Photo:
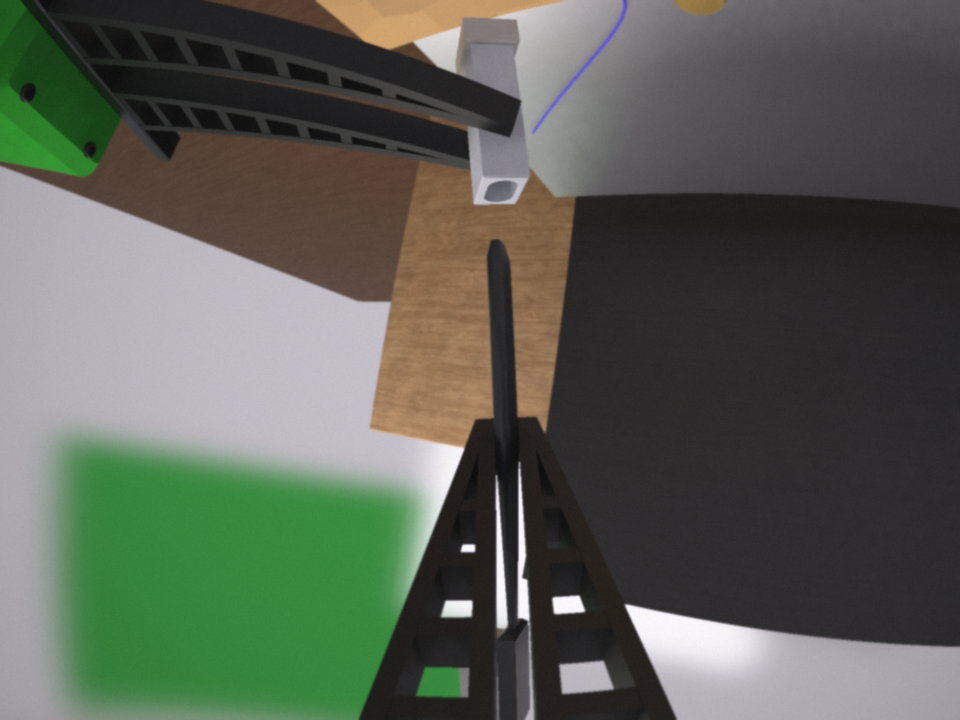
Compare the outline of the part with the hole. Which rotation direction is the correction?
Clockwise
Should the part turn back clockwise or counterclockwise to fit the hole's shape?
clockwise
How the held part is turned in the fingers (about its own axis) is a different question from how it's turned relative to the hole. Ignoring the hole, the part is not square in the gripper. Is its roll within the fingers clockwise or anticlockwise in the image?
Anticlockwise
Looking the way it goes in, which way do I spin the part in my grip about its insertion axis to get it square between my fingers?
Clockwise
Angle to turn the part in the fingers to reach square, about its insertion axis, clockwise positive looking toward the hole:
+16.2°
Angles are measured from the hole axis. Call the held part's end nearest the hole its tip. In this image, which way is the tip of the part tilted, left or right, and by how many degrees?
Right, 2.2 degrees
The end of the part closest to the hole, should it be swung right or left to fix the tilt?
It should be swung left.
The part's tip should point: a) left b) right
a
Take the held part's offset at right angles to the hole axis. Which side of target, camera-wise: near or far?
Near.
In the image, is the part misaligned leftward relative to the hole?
Yes
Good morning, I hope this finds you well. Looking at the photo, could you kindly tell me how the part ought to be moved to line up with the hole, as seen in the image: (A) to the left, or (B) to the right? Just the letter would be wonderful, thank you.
B
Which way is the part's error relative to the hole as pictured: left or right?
Left
